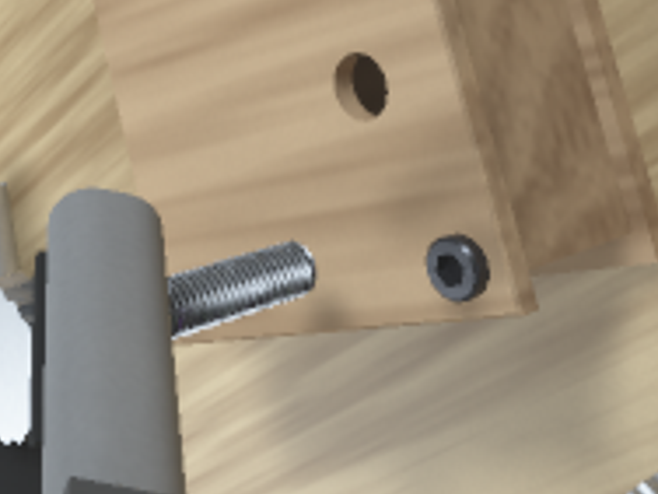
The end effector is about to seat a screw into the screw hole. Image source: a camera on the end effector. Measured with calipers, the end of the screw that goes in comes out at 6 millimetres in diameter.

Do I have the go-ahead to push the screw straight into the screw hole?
Not yet. Shift the screw 17 mm toward the top of the picture and 9 mm nearer to the camera. Then guide it straight in.
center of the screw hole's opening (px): (360, 87)
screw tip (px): (298, 267)
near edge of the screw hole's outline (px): (385, 79)
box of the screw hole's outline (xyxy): [333, 52, 387, 121]
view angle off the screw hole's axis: 42°
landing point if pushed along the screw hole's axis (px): (344, 253)
